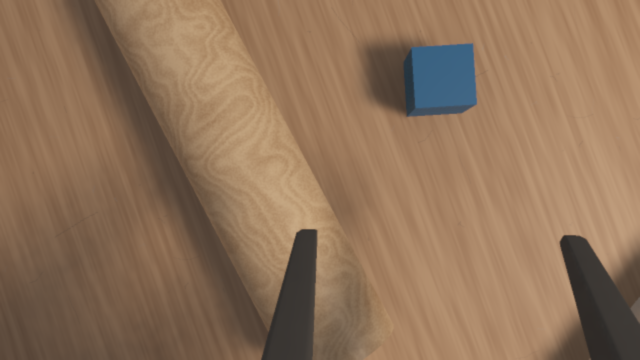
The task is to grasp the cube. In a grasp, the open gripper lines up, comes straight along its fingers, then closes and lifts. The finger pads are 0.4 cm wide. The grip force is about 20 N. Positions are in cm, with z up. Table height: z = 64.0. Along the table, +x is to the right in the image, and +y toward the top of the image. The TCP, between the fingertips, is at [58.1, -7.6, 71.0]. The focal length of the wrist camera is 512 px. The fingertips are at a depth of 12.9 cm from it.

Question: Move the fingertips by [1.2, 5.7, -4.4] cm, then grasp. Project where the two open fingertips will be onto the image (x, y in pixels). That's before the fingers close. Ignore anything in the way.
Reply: [357, 55] and [537, 58]

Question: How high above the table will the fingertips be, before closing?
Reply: 2.5 cm

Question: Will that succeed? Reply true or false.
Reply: false
